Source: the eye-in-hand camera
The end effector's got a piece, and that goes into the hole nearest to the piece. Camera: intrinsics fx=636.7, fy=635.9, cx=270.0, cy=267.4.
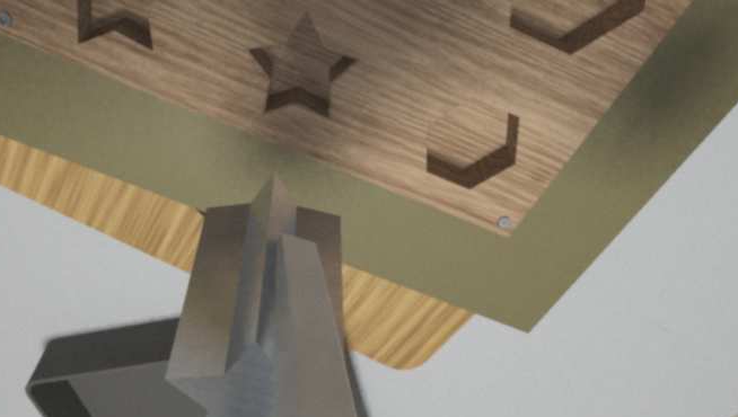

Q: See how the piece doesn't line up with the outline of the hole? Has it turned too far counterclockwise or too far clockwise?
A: counterclockwise

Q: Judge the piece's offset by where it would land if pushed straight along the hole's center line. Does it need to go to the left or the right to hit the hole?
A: right

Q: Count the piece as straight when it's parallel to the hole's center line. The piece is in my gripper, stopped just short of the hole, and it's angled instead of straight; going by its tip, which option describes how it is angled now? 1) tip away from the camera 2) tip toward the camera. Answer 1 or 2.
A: 2

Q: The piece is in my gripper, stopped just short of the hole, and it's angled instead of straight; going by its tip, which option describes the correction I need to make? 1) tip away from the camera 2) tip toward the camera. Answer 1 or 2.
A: 1

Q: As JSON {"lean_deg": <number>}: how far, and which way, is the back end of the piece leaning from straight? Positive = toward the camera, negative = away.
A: {"lean_deg": -4}

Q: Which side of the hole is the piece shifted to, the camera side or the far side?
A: The far side, 7.1 mm.

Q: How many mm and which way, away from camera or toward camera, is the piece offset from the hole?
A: 7.1 mm away from the camera.

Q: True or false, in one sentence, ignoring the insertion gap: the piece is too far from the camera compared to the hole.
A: True, it is too far from the camera.
